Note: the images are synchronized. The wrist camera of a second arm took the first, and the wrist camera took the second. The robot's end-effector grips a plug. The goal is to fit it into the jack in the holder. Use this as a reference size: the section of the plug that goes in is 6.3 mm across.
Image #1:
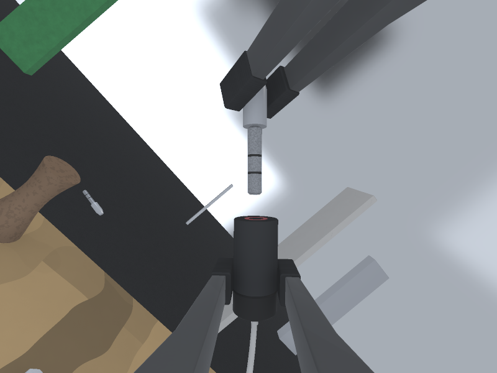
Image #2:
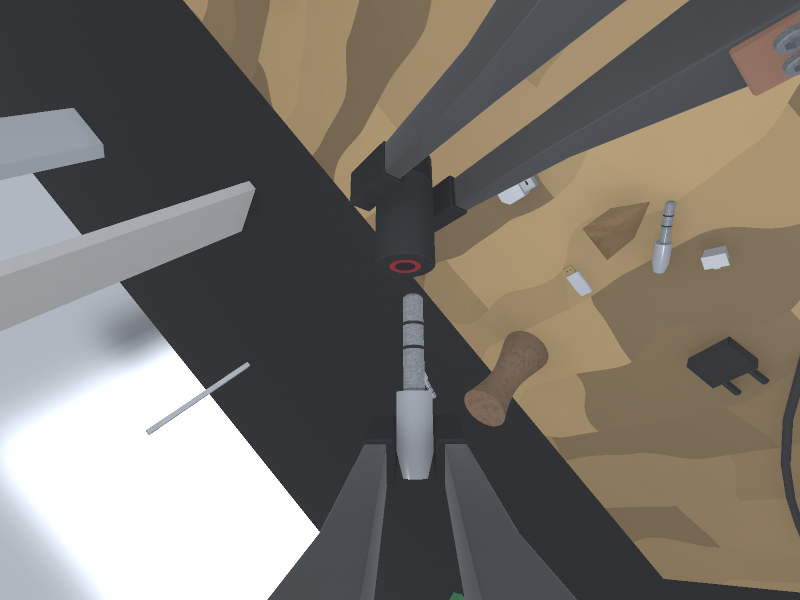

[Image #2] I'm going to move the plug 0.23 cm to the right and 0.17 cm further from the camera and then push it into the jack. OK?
No. That move goes the wrong way. Shift the plug 0.23 cm to the left and 0.17 cm further from the camera. Then push it straight in.
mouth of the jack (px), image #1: [256, 218]
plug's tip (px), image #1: [254, 194]
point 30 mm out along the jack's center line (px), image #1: [256, 152]
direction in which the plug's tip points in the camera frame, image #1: [0.00, 1.00, -0.01]
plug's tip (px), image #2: [412, 295]
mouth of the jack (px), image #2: [405, 266]
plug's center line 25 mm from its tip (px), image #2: [413, 374]
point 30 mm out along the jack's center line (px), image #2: [406, 356]
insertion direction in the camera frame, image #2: [-0.01, -0.94, 0.33]
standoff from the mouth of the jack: 1.09 cm
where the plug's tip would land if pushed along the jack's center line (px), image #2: [412, 264]
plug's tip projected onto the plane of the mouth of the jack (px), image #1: [254, 219]
